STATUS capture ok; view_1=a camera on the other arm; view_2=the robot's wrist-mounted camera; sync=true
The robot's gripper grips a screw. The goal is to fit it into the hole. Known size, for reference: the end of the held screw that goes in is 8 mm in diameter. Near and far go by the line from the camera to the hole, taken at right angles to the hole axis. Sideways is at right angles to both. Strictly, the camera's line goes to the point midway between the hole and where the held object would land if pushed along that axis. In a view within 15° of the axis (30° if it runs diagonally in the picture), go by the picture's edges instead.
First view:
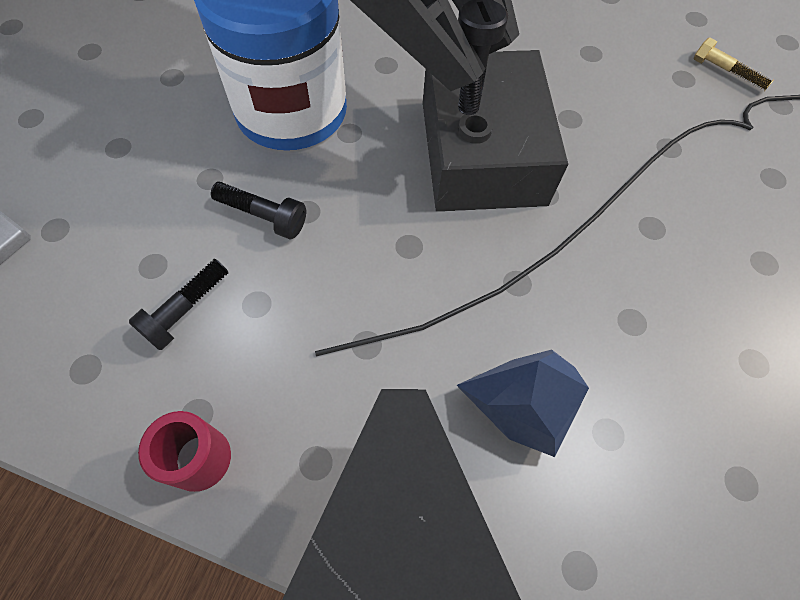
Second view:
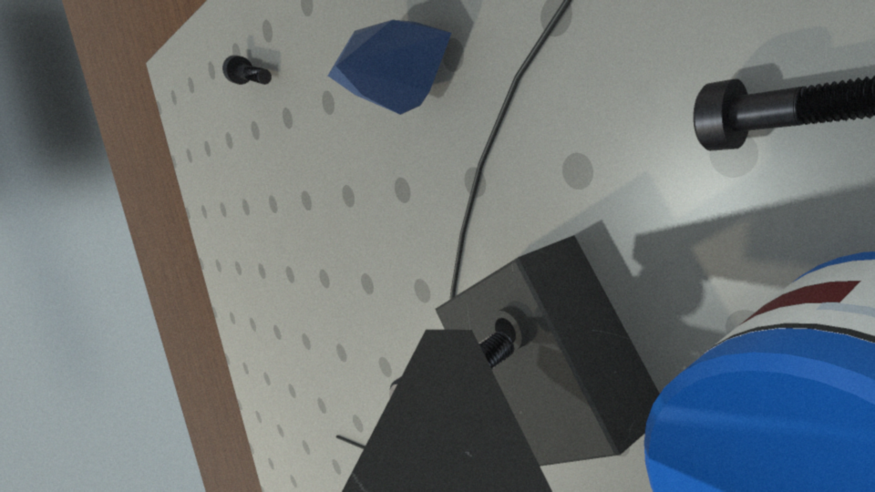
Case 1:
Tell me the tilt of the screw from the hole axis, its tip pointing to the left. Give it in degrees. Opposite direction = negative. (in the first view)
-1
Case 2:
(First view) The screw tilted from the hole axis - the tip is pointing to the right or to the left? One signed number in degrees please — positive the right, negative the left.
1
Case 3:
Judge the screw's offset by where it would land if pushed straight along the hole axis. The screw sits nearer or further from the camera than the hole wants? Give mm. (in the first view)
Further, 1.7 mm.
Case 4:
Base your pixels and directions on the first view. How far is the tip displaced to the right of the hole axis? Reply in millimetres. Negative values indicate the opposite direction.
-4.0
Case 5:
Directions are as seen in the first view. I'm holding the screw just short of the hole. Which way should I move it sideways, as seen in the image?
Right.
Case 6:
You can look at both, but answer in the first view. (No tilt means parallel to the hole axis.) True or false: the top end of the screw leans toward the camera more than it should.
False
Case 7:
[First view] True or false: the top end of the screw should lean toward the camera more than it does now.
True
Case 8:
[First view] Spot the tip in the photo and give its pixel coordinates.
[468, 108]
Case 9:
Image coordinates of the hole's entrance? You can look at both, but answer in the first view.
[476, 124]
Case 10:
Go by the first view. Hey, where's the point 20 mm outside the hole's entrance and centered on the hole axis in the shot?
[485, 81]
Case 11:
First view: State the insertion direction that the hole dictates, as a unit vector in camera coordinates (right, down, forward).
[-0.02, 0.42, 0.91]
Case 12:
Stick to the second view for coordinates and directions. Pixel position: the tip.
[503, 343]
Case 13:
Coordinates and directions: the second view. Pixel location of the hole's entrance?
[505, 331]
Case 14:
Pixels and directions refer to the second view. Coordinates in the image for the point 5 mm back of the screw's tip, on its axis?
[492, 351]
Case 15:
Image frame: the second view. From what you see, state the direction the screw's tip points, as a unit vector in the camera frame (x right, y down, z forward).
[0.70, -0.34, 0.63]
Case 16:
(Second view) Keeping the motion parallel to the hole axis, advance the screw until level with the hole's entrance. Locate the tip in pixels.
[516, 336]
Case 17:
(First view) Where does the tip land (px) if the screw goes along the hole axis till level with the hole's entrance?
[466, 118]
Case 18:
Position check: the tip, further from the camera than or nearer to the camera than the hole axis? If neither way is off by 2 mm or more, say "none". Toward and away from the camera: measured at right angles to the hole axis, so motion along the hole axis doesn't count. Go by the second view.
Nearer
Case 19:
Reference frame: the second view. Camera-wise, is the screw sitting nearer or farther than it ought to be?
nearer
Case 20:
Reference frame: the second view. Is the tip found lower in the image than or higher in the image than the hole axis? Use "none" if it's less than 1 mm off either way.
Lower
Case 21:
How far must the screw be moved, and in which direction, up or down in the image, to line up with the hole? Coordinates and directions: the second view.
2.9 mm up
